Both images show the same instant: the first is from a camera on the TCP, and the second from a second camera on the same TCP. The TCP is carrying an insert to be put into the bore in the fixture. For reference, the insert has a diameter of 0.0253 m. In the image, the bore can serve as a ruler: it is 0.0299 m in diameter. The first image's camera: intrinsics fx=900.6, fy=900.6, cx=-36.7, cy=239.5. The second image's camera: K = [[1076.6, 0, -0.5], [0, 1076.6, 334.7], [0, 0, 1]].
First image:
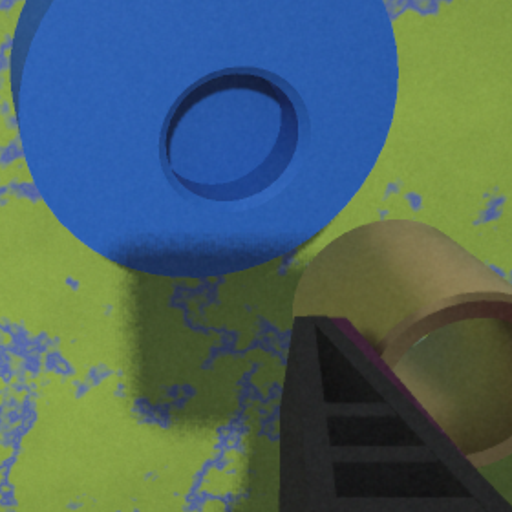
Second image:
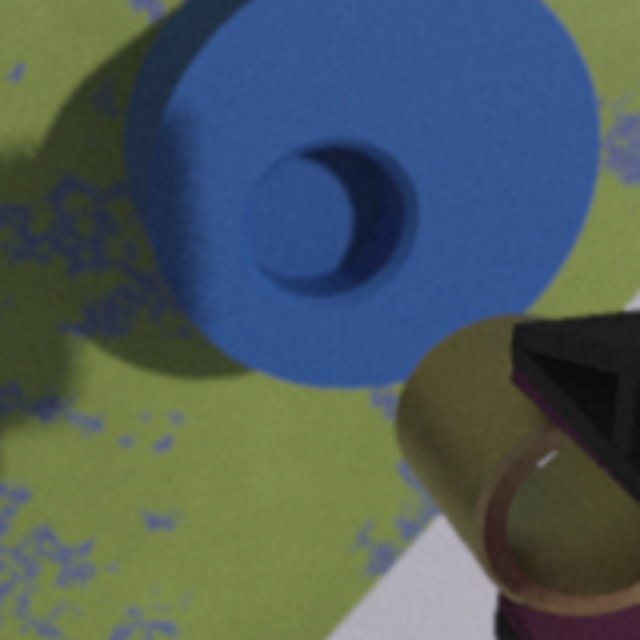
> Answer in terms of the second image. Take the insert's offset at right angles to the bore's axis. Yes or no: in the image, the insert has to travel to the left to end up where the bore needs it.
No
